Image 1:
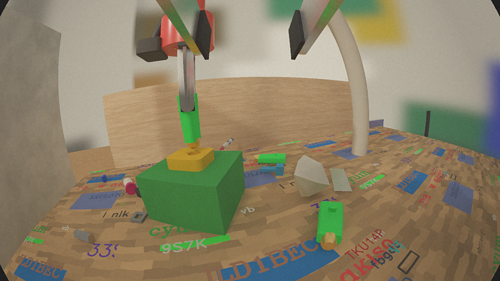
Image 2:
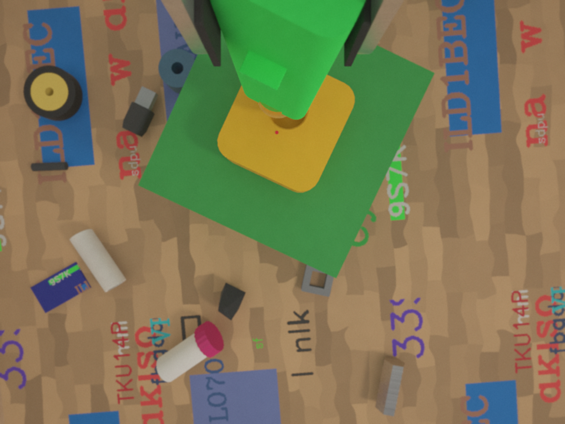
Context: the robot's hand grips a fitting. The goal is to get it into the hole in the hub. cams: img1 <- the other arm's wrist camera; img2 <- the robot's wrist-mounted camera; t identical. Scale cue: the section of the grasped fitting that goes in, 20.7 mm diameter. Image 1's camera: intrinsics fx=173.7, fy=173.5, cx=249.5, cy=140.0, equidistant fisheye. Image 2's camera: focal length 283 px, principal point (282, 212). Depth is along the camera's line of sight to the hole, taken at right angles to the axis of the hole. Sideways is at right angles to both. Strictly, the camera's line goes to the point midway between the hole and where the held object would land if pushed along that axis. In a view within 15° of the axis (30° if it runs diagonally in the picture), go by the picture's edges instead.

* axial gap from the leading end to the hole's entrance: 7.7 mm
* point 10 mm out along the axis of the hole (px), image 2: (288, 102)
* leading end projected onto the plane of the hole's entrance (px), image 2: (277, 105)
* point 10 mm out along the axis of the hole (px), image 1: (193, 146)

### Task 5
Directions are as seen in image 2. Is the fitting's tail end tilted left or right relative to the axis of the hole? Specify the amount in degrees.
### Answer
2° right

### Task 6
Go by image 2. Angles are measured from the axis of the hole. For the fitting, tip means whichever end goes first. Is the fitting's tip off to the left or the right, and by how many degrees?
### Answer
The left, 2°
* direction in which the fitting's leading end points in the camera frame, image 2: [-0.03, -0.04, 1.00]
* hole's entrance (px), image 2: (287, 108)

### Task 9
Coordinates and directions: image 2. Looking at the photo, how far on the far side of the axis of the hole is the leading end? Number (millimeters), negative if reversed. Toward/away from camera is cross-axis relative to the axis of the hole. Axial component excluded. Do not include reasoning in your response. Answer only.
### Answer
1.5

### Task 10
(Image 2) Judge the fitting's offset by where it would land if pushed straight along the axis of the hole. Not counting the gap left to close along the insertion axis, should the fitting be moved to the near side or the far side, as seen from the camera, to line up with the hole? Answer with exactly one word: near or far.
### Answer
near
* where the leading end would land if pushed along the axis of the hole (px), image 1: (195, 151)
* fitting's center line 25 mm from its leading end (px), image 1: (192, 132)
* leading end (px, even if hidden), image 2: (277, 100)
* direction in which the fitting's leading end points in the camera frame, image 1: [0.07, 0.96, 0.29]
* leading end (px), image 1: (194, 147)
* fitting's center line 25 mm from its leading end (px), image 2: (278, 80)

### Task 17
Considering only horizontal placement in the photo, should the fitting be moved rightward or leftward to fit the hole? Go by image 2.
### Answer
It should be moved rightward.

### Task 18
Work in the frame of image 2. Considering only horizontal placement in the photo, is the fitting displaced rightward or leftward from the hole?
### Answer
It's displaced leftward.
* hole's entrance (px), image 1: (194, 152)
